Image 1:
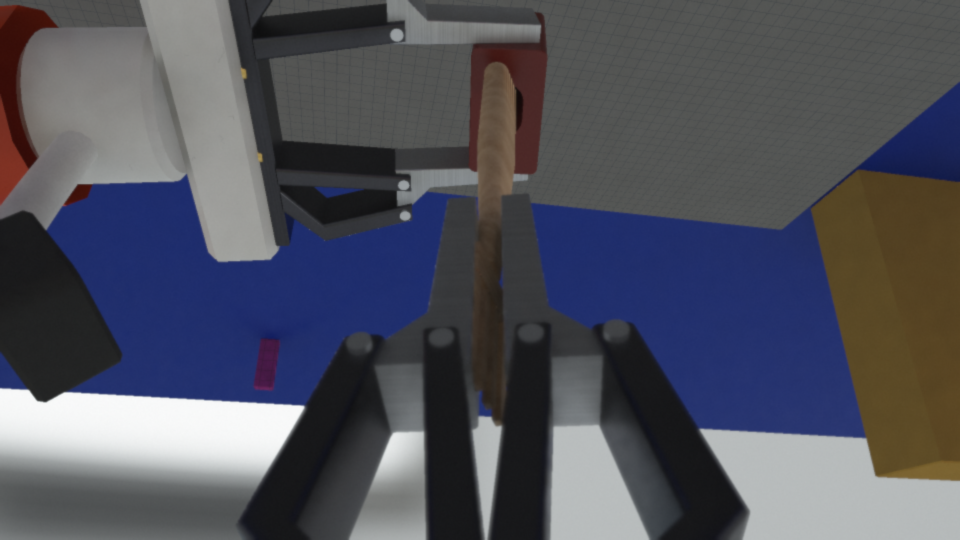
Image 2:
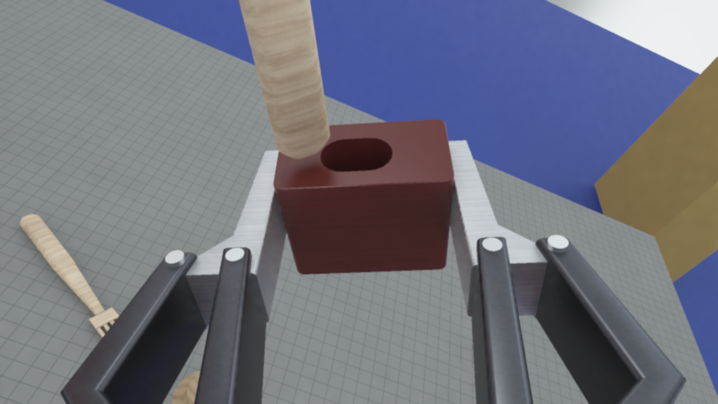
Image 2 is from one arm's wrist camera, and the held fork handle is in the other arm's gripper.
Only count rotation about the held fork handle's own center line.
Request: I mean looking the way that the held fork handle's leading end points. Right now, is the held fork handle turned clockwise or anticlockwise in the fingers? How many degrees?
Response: Anticlockwise, 17°
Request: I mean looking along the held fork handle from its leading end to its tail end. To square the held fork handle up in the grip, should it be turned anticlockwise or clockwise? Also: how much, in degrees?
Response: Anticlockwise, 17°
